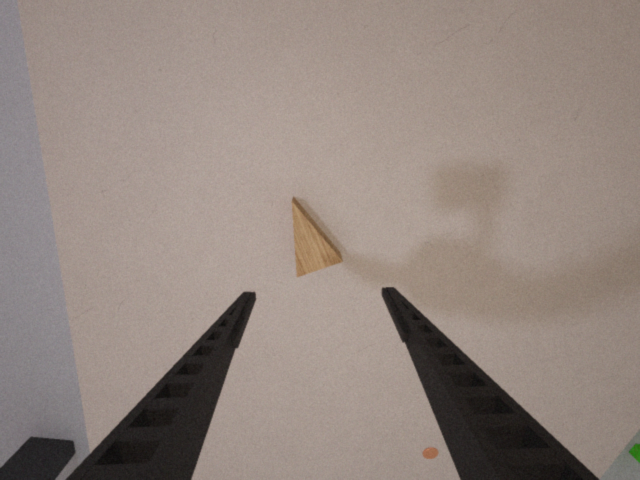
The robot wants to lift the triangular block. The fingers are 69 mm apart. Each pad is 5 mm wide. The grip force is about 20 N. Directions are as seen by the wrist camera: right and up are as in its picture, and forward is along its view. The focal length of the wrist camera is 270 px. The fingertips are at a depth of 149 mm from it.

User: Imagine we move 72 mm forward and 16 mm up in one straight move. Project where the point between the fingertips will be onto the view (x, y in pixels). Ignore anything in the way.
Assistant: (319, 255)

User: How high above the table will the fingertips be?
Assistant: 42 mm

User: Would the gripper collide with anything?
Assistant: No.

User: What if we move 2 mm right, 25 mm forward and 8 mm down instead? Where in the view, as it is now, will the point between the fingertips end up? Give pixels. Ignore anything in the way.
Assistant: (321, 298)

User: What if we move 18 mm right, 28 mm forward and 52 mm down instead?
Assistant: (346, 363)

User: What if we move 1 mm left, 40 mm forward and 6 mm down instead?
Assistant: (318, 290)

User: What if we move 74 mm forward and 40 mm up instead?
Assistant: (319, 226)
